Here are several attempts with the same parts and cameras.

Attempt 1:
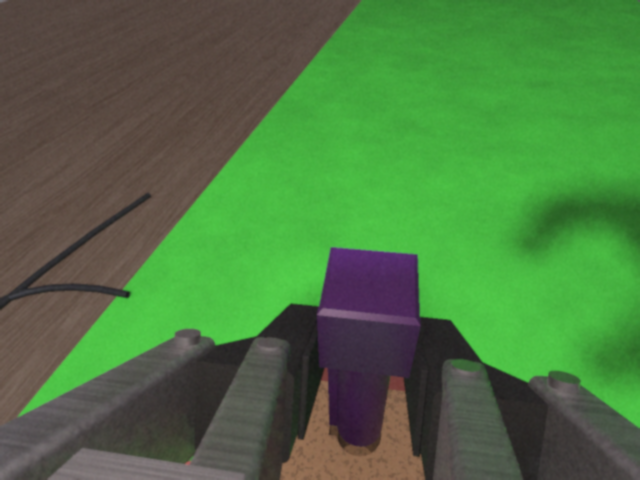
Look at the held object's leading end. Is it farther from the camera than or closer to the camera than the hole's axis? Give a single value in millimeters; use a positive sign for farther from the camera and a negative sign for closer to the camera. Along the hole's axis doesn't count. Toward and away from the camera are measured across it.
0.0
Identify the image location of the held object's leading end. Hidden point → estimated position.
(359, 424)
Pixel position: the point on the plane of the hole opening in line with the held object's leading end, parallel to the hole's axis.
(358, 432)
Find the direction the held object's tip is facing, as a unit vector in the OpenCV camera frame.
[0.03, 0.75, 0.66]
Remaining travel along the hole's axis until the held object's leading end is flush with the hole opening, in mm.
5.8 mm

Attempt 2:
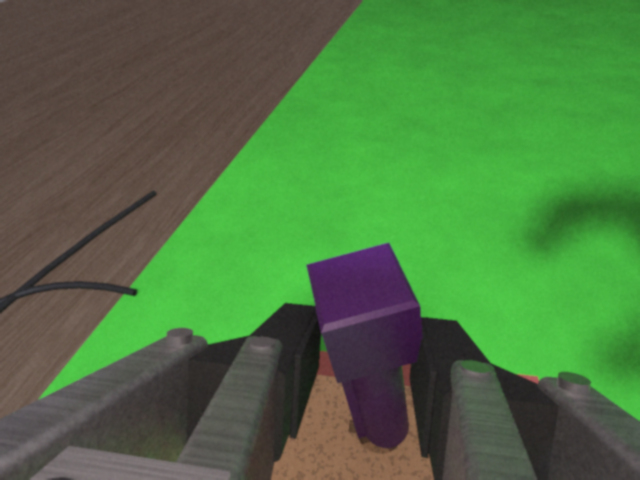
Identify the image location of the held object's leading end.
(386, 425)
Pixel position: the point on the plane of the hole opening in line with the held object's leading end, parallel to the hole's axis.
(385, 431)
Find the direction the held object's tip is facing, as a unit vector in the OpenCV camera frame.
[0.19, 0.74, 0.64]
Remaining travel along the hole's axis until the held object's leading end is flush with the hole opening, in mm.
3.6 mm

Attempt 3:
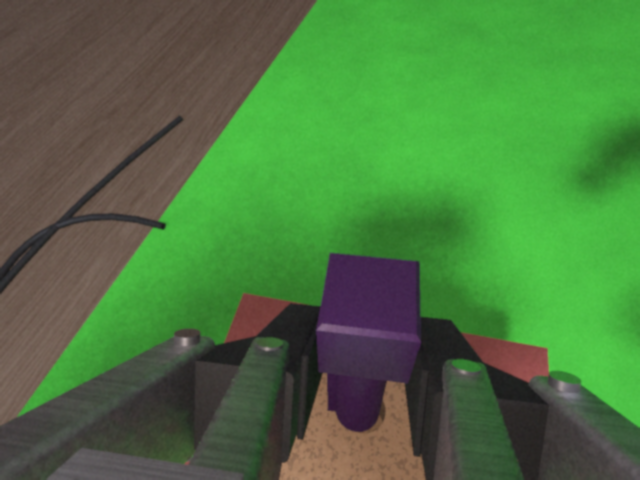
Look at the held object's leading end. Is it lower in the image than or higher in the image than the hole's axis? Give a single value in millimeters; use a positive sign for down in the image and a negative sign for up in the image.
0.6
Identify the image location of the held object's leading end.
(357, 409)
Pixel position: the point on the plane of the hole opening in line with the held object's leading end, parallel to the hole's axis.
(357, 411)
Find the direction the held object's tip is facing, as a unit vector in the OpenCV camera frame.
[0.02, 0.67, 0.74]
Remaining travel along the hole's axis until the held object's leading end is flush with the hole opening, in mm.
Unclear from nearly end-on: about 0 to 5 mm. A look from the side would help.

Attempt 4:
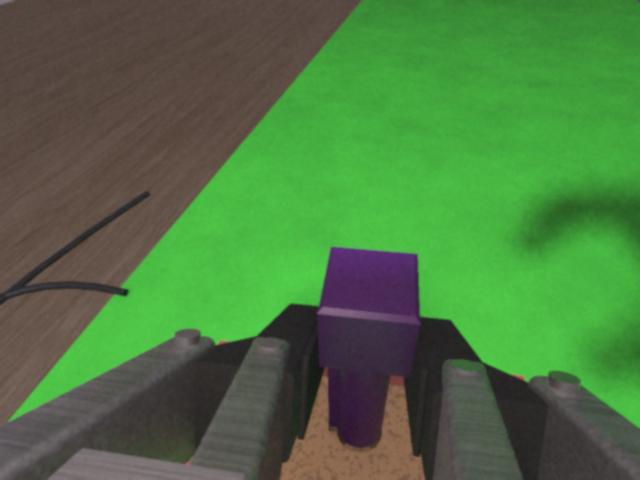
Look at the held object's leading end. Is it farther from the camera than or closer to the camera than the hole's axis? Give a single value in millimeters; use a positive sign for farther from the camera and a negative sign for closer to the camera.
0.0
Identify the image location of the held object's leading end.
(359, 425)
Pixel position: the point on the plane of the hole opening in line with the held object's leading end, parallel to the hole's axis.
(358, 428)
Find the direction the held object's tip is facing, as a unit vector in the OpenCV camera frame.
[0.02, 0.75, 0.66]
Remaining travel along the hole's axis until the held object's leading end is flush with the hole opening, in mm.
1.9 mm

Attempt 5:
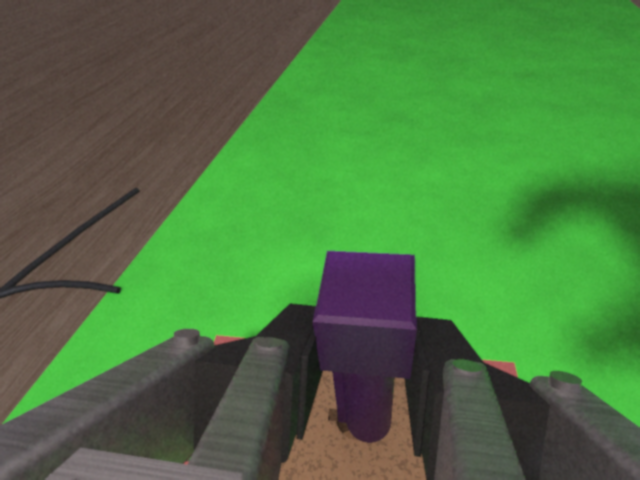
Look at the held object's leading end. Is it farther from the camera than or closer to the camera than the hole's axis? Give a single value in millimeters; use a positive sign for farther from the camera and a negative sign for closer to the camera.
-1.9
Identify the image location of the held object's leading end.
(368, 420)
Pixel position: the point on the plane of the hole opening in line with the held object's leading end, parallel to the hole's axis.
(368, 425)
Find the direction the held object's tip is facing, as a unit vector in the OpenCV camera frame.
[0.08, 0.73, 0.68]
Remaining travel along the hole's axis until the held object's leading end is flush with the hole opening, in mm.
3.2 mm

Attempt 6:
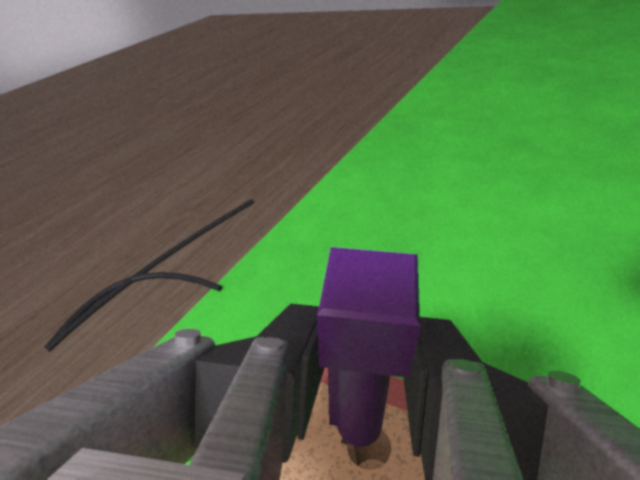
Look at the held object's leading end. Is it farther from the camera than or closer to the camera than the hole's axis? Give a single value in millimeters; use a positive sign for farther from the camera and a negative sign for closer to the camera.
1.0
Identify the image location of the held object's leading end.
(359, 424)
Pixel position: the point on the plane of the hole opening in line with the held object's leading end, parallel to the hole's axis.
(362, 444)
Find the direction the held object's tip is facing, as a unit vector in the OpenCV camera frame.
[0.03, 0.75, 0.66]
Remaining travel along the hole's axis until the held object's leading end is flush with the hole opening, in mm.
13.5 mm

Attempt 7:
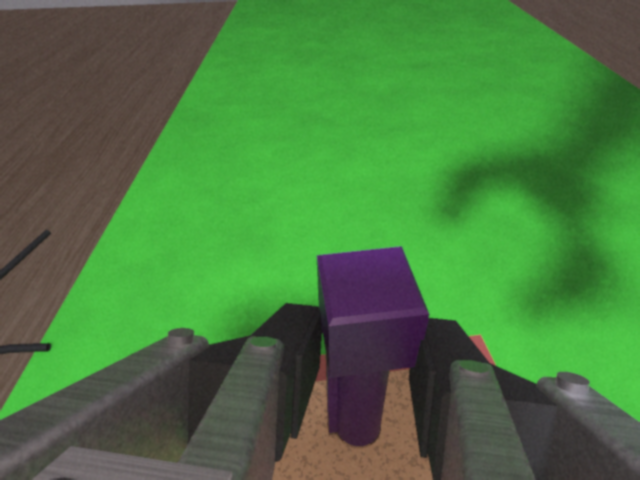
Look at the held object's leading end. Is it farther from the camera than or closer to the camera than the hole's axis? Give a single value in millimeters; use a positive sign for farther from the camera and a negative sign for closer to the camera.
0.0
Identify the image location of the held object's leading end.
(357, 424)
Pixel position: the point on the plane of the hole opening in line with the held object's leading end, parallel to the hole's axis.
(357, 424)
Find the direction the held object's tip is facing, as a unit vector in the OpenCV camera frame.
[0.03, 0.75, 0.66]
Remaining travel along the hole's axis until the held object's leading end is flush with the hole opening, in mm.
0.2 mm

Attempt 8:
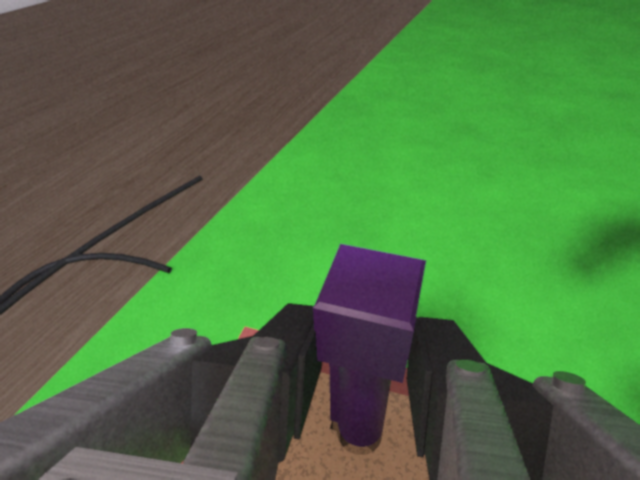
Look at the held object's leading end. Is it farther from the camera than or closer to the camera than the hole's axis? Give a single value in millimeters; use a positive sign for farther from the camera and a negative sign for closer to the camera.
0.0
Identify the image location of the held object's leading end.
(360, 424)
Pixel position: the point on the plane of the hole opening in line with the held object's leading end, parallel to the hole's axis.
(359, 431)
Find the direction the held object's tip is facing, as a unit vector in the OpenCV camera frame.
[0.03, 0.75, 0.66]
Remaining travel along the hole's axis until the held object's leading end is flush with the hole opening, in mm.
4.8 mm
